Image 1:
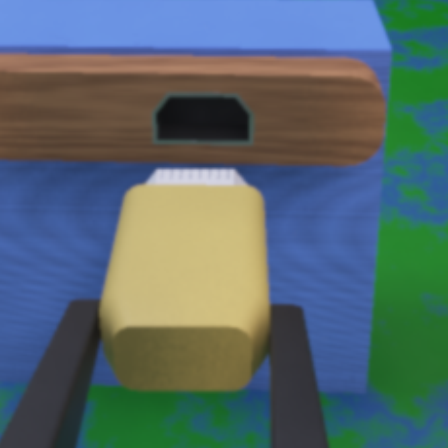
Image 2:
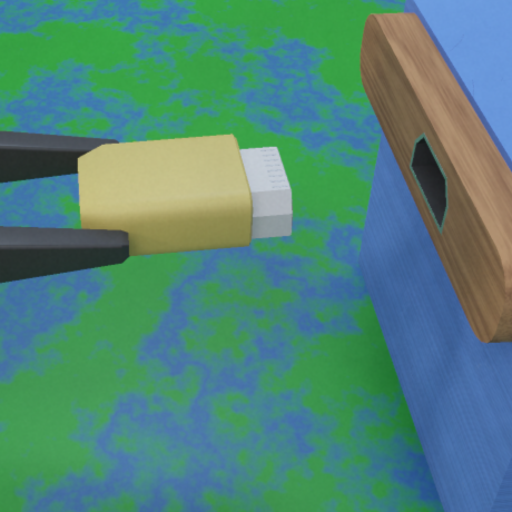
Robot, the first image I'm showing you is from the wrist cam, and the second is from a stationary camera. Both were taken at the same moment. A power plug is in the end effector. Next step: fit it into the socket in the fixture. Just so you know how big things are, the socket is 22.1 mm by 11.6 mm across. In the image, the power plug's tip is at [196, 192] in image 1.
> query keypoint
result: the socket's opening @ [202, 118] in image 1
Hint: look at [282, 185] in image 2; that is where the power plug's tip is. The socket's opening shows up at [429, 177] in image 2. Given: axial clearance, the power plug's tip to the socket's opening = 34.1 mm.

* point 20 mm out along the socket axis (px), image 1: [196, 159]
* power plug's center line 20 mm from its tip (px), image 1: [191, 253]
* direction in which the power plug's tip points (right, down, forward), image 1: [0.02, -0.40, 0.92]
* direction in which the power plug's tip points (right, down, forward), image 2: [1.00, -0.08, 0.03]
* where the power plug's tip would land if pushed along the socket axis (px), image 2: [431, 179]
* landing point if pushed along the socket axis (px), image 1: [207, 117]
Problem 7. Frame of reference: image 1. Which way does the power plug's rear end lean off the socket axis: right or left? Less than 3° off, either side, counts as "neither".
neither
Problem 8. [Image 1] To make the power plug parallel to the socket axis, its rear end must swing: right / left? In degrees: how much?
left, 2°
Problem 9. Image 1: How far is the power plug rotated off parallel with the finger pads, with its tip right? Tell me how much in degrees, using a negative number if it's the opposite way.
-2
